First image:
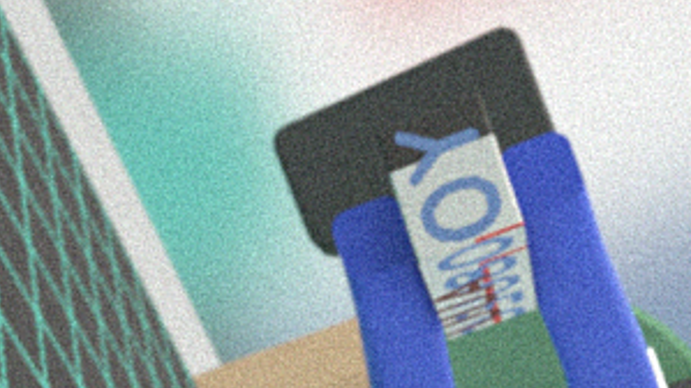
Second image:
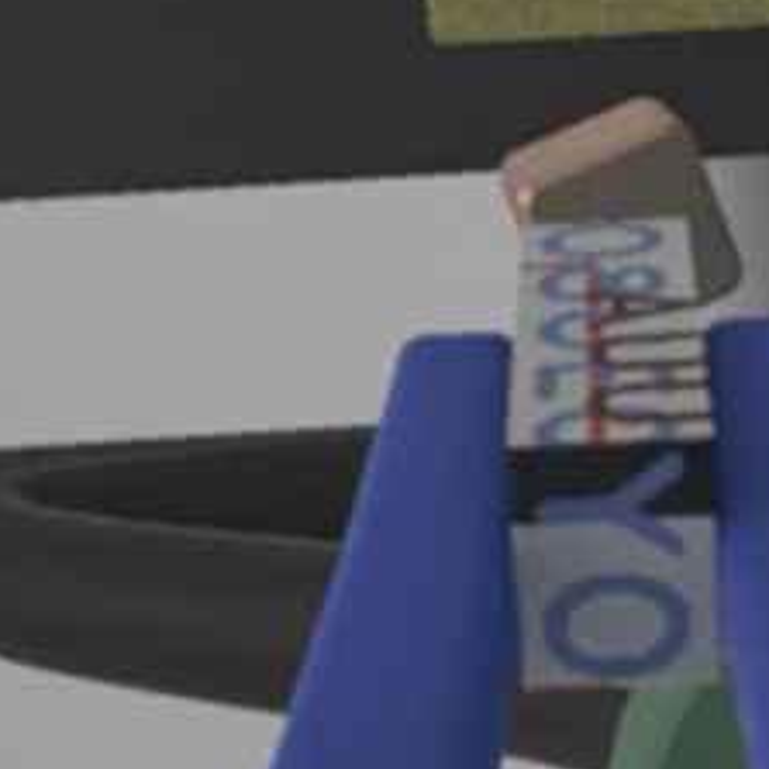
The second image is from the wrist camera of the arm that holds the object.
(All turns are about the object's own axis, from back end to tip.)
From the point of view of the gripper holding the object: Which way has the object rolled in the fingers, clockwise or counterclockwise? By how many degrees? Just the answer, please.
0 deg
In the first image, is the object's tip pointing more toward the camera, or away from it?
Toward
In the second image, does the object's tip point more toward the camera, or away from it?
Away
